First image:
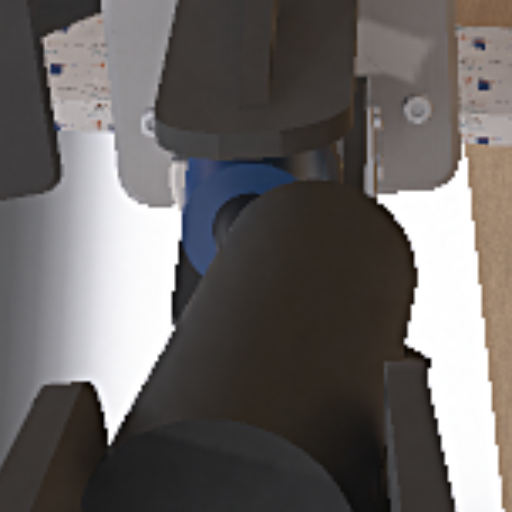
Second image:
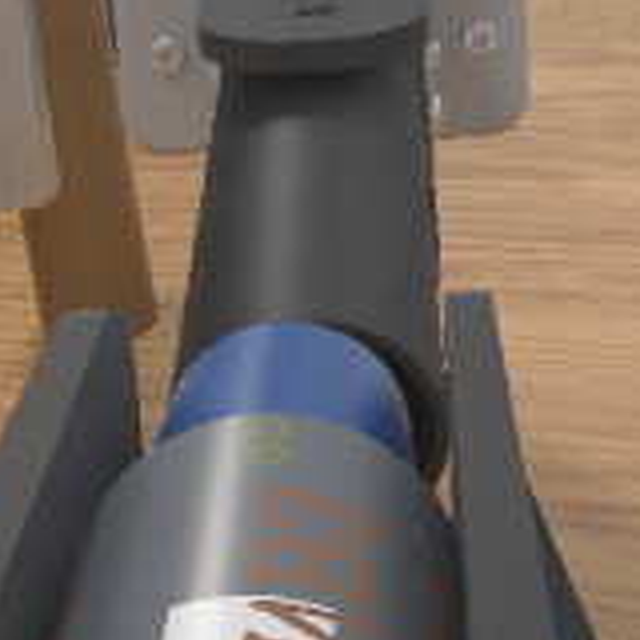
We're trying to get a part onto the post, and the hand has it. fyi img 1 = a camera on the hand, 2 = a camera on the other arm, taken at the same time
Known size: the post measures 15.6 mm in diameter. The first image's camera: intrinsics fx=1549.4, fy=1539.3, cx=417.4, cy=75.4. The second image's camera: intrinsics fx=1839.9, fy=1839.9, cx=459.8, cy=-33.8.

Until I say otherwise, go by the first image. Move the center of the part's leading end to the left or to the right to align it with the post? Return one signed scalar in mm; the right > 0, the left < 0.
-6.7

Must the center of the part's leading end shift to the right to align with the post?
No

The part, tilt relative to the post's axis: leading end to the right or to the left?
Right
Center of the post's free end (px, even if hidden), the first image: [247, 268]
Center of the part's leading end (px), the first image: [319, 271]
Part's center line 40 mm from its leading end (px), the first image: [239, 488]
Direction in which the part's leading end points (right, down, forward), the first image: [0.07, -0.25, 0.97]
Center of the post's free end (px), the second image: [296, 357]
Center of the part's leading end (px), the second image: [307, 443]
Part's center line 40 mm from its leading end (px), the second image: [317, 160]
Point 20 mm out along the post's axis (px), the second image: [308, 239]
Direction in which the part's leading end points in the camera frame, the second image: [0.06, 0.36, -0.93]
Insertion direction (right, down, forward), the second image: [0.04, 0.23, -0.97]
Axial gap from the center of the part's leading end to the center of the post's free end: 1.4 mm
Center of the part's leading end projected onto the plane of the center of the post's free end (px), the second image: [306, 454]
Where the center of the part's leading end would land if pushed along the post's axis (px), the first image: [319, 266]
